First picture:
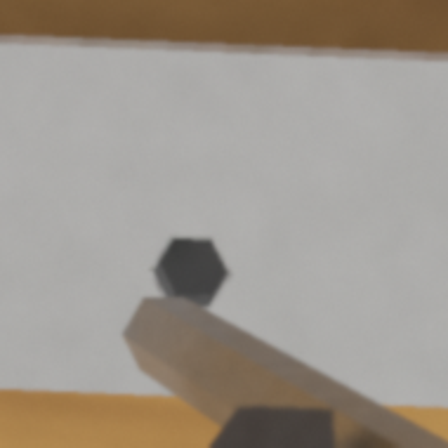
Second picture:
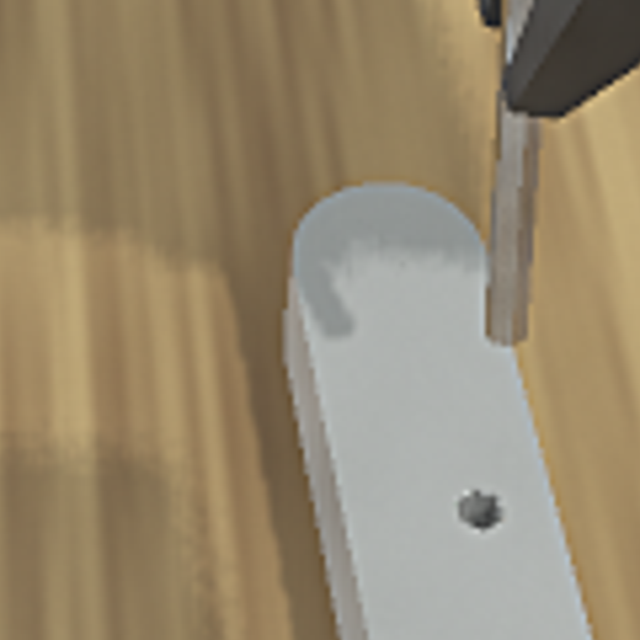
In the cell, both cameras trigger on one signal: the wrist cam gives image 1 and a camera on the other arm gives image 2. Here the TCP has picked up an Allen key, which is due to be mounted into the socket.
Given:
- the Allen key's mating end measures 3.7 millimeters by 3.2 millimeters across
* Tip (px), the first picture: (159, 332)
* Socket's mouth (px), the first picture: (191, 272)
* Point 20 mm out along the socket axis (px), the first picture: (168, 334)
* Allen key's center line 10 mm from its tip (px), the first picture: (235, 379)
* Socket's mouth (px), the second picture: (480, 509)
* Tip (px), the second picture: (505, 337)
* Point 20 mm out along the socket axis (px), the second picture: (509, 389)
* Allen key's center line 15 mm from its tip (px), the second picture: (515, 179)
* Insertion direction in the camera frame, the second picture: [-0.01, 0.55, 0.84]
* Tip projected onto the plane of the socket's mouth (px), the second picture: (464, 510)
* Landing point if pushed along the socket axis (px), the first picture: (193, 246)

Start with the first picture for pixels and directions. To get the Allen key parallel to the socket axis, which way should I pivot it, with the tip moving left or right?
Right

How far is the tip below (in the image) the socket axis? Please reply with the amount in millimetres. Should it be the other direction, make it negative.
-2

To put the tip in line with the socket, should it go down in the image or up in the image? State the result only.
Down
